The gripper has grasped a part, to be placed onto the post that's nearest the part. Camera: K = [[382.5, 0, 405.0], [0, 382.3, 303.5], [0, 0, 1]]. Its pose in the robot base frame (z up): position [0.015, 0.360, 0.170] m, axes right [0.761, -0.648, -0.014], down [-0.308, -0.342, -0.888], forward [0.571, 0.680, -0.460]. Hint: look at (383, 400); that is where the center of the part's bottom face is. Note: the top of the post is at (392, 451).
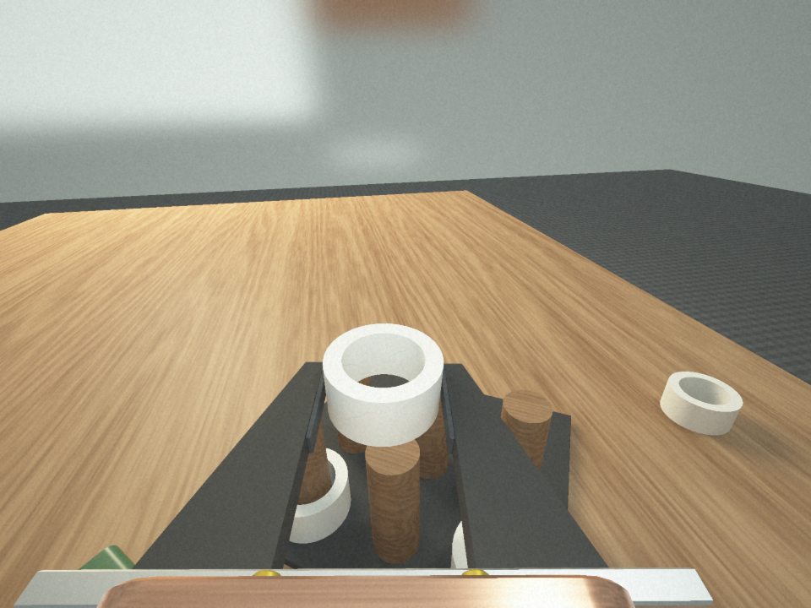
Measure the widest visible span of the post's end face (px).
55 px

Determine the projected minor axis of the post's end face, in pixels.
44 px

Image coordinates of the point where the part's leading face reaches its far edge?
(382, 364)

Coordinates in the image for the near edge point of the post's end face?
(393, 475)

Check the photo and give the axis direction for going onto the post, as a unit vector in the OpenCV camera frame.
[0.01, 0.89, 0.46]

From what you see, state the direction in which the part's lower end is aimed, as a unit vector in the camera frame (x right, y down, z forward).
[-0.03, 0.85, 0.53]

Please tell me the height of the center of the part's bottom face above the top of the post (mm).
27.3 mm

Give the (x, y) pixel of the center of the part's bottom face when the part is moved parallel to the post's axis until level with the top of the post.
(386, 459)

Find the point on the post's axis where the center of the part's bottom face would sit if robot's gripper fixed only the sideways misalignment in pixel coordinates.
(390, 393)

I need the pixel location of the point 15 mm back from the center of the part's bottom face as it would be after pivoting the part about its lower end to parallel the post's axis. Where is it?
(381, 363)

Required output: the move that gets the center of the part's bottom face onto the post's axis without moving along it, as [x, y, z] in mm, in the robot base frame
[3.7, 1.3, 0.0]

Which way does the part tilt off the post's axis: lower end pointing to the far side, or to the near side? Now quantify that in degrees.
Far side, 5°

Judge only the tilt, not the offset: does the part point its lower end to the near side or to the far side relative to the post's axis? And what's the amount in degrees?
Far side, 5°

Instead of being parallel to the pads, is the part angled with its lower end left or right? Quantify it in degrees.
0°

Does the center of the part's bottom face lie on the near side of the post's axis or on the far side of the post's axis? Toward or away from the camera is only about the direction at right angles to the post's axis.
Near side

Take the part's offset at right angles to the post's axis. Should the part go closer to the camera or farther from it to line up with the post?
Farther

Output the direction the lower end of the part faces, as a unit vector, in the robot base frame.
[0.02, 0.09, -1.00]

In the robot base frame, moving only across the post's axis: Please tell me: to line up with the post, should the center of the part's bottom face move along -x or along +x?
+x

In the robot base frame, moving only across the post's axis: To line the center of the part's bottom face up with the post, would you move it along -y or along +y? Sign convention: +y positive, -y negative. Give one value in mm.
1.3
